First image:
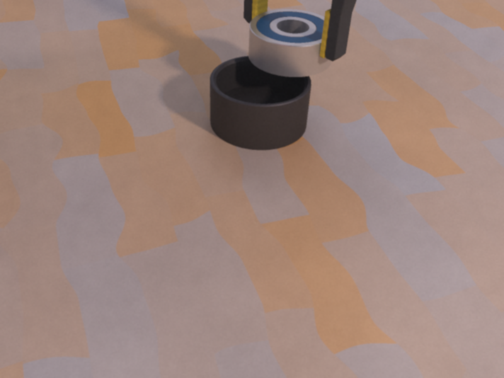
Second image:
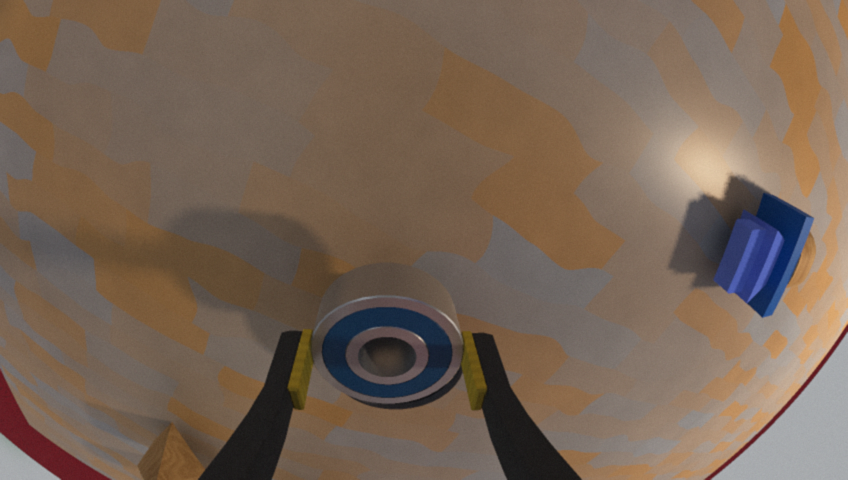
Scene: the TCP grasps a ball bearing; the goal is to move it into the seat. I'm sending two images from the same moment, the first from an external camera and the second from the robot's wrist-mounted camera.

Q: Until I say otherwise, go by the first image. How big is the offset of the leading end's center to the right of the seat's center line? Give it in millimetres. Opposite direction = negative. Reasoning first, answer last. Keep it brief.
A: Leading end at (290, 56), seat at (260, 78)
Gap along the axis ≈ 1.7 mm
Pushed straight in, it lands at (289, 60)
Its miss has a component of 27.8 px to the right
Scale that way ≈ 2.5 px/mm
Offset = 27.8 / 2.5 = 11.1 mm
Answer: 11.1

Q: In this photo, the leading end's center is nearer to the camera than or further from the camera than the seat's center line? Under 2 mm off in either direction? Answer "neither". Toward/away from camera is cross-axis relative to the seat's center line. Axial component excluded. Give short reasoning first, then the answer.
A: The first image: leading end at (290, 56), seat at (260, 78)
The second image: leading end at (387, 321), seat at (396, 370)
Let g be the gap along the axis, d the offset away from the first image's camera, and s the offset to the right in the first image
s ≈ 11.1 mm
In the first image it looks 9.6 mm out along the axis: 0.87 g + 0.49 d - 0.01 s = 9.6
In the second image it looks -12.3 mm out along the axis: 0.74 g - 0.53 d - 0.42 s = -12.3
Solving: g = 1.7 mm, d = 16.8 mm
Answer: Further

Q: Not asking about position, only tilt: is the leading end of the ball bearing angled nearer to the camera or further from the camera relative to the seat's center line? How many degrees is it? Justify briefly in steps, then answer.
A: Leading end at (290, 56)
10 mm back along its center line: (292, 33)
If it were straight, that would be at (292, 33)
The difference has a component of 0.0 px further from the camera
At about 1.09 px/mm, that's 0.0 / 1.09 = 0.0 mm
Its tail end leans asin(0.0 / 10) = 0° that way
Answer: 0°

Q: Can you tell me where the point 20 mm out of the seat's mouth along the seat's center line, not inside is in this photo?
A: (263, 30)

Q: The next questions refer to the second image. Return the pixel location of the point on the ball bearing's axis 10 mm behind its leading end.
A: (387, 349)

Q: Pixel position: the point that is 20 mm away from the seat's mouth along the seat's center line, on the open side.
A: (398, 427)

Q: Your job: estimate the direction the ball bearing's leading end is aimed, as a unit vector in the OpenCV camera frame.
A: [-0.09, -0.44, 0.90]

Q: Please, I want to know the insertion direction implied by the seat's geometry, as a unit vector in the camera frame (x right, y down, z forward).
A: [-0.09, -0.44, 0.90]

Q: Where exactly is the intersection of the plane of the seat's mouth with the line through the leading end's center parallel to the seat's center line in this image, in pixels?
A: (387, 317)

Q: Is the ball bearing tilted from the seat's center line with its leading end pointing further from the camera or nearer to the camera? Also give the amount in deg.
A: 0°
